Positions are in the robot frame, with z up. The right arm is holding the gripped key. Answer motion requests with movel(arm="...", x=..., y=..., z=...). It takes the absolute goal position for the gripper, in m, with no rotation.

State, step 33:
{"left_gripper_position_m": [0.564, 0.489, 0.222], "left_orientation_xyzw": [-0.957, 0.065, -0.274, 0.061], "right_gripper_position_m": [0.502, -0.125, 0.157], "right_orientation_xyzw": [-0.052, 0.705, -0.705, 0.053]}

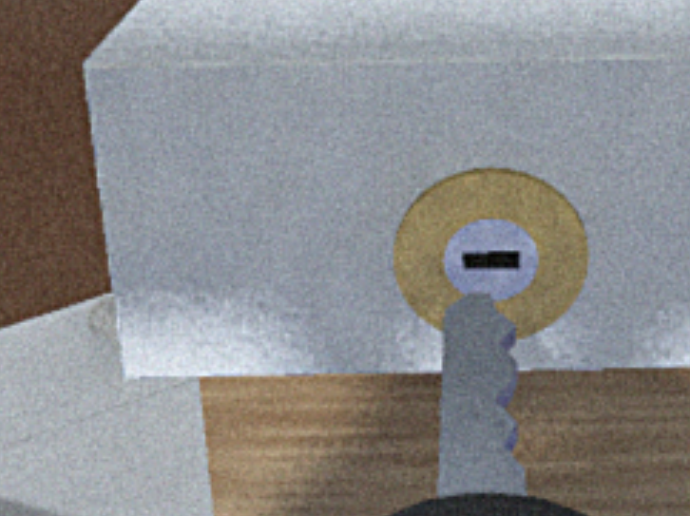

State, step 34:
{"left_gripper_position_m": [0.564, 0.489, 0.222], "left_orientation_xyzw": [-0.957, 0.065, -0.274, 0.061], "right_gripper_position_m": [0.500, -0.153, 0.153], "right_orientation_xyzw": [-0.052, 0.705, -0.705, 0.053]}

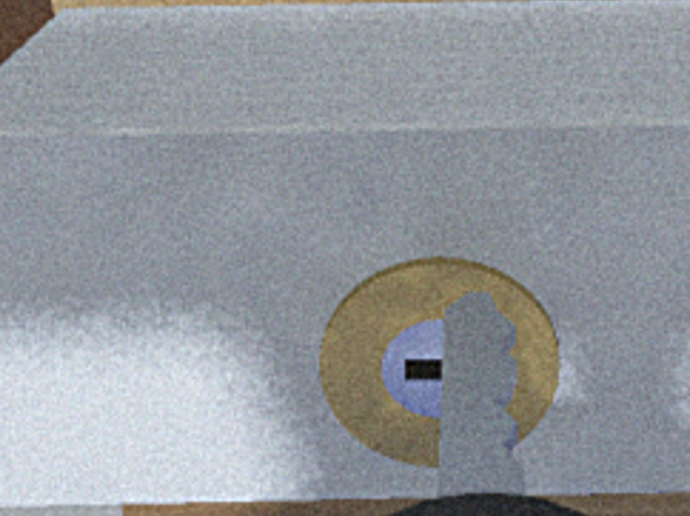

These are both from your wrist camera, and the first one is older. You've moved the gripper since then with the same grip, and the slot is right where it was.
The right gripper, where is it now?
[0.500, -0.153, 0.153]
